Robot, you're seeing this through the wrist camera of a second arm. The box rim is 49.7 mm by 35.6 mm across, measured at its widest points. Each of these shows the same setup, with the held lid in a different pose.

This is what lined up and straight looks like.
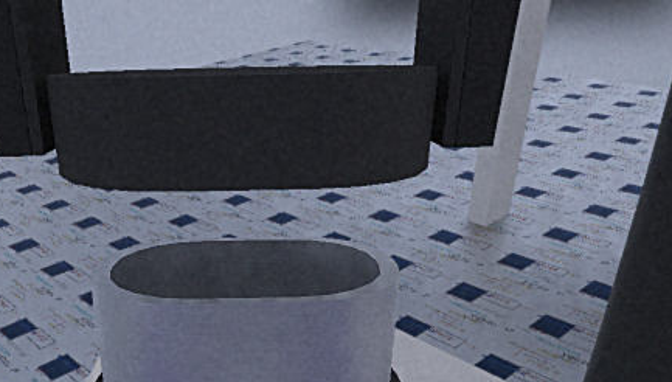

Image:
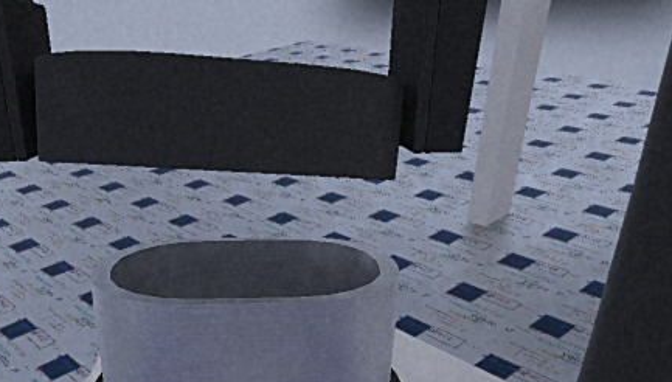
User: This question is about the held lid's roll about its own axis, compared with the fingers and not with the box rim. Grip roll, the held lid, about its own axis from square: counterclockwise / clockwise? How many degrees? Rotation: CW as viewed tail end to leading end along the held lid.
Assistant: Counterclockwise, 9°
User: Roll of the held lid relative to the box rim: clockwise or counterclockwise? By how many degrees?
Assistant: Counterclockwise, 9°
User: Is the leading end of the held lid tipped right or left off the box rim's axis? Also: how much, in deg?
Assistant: Left, 4°
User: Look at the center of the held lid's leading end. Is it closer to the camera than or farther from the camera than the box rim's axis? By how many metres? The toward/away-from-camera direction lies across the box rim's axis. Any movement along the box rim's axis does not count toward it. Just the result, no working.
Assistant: Farther, 0.002 m
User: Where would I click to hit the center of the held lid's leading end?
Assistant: (218, 170)

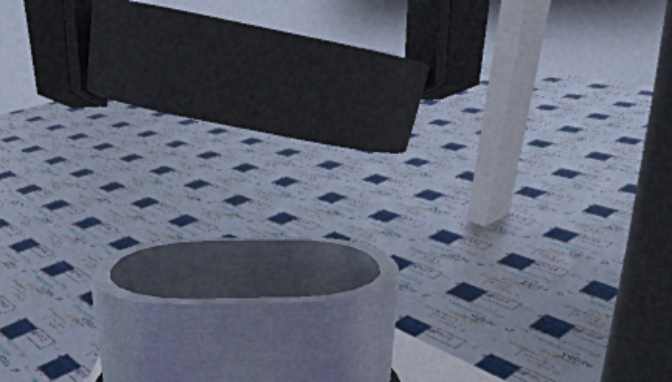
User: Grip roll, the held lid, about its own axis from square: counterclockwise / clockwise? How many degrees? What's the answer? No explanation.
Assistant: 0°
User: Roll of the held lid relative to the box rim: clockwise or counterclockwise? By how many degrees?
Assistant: 0°
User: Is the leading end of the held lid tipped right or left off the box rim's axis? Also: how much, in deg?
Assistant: Left, 11°
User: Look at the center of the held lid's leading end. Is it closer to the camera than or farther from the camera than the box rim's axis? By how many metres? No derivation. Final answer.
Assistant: Farther, 0.016 m
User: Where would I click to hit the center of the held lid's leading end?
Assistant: (248, 118)
